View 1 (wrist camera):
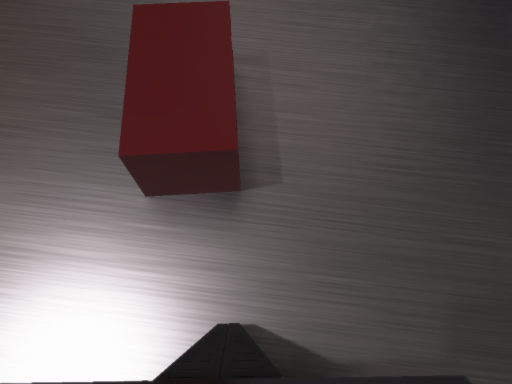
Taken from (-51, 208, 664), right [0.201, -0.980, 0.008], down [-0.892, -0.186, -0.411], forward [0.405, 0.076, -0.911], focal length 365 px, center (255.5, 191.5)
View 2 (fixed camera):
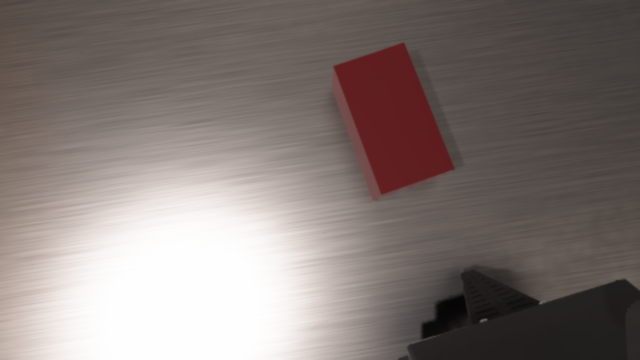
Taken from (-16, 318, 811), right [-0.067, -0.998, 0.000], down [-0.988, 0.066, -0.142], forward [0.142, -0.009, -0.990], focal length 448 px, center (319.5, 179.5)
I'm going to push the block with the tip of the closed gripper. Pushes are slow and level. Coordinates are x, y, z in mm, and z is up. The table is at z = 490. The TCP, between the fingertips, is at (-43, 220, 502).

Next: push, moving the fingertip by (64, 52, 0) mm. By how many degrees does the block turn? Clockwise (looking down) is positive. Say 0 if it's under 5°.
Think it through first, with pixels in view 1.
The push goes from (228, 327) to (157, 171).
In view 1, it goes mostly up.
The center of mass is at (187, 98). Projected to the push's height, it's at (190, 109).
The push's line passes left of the center of mass.
Pushing up, left of the center of mass, turns it clockwise.
Answer: 7
